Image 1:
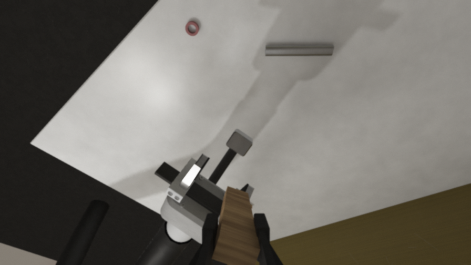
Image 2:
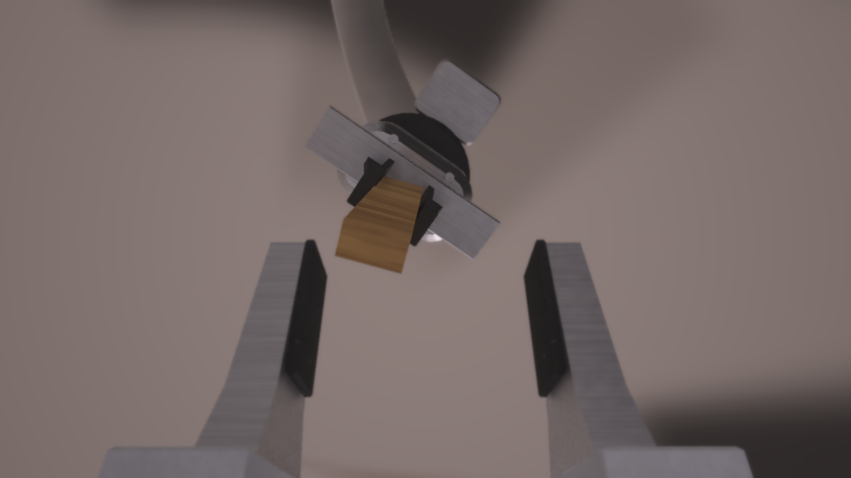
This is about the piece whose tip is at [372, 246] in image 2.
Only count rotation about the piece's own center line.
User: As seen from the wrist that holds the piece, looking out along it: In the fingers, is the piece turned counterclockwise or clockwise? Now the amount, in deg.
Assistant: Clockwise, 19 deg
